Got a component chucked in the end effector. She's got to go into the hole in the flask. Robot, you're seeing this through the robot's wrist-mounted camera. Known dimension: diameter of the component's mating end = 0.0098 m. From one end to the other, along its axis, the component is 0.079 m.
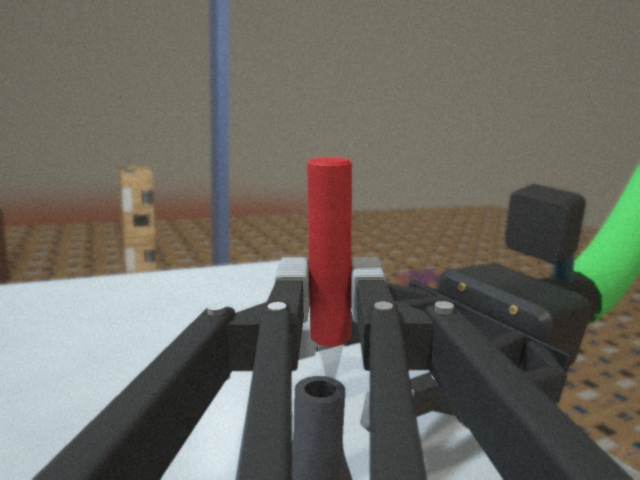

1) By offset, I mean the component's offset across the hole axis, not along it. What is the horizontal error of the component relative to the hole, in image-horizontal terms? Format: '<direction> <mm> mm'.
right 3.6 mm

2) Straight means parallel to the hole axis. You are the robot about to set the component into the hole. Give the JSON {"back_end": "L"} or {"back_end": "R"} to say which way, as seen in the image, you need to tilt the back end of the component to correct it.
{"back_end": "R"}

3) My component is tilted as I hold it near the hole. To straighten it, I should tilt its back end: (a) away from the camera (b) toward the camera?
a

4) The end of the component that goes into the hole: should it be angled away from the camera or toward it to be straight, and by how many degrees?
Toward the camera, 3°
